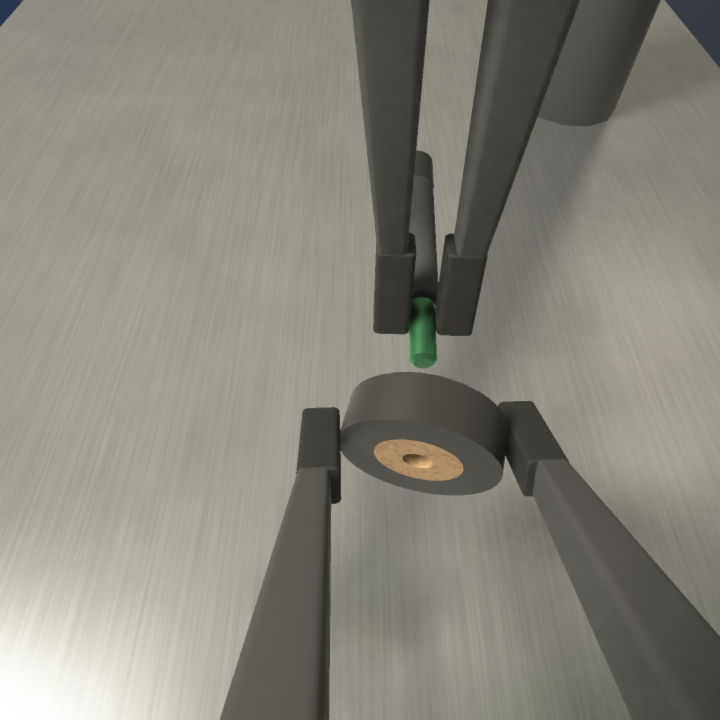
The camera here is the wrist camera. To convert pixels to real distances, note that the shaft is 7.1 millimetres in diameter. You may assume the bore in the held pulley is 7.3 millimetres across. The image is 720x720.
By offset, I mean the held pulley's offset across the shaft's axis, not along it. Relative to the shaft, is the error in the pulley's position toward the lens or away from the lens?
Away from the lens

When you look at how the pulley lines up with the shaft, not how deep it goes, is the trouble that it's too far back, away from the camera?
Yes

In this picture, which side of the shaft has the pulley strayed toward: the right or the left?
It has strayed toward the right.

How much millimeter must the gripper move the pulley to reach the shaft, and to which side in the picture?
1 mm to the left

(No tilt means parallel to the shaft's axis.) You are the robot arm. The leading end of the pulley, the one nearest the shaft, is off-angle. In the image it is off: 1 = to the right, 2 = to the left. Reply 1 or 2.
1

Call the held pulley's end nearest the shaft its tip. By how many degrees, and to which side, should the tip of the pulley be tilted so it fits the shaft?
12° to the left

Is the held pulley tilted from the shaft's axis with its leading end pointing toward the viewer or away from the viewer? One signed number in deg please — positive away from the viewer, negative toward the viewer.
4

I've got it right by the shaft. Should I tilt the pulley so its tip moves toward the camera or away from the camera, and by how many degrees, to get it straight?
Tip toward the camera, 4°

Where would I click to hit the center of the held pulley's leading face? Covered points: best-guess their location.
[427, 414]

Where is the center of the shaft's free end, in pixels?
[423, 363]

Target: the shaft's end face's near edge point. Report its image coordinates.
[423, 358]

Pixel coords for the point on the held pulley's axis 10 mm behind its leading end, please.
[419, 451]

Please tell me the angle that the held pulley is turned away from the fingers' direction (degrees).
34 deg

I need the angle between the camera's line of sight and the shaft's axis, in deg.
60 deg

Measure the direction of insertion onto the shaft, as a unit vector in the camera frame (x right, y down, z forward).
[0.03, -0.86, 0.51]

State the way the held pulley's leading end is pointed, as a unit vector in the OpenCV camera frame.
[0.24, -0.82, 0.53]

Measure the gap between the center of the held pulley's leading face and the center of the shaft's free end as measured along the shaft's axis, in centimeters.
1.3 cm

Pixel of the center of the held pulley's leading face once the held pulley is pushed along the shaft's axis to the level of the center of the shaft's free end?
[426, 369]

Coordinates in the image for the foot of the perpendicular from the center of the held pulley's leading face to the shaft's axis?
[424, 409]
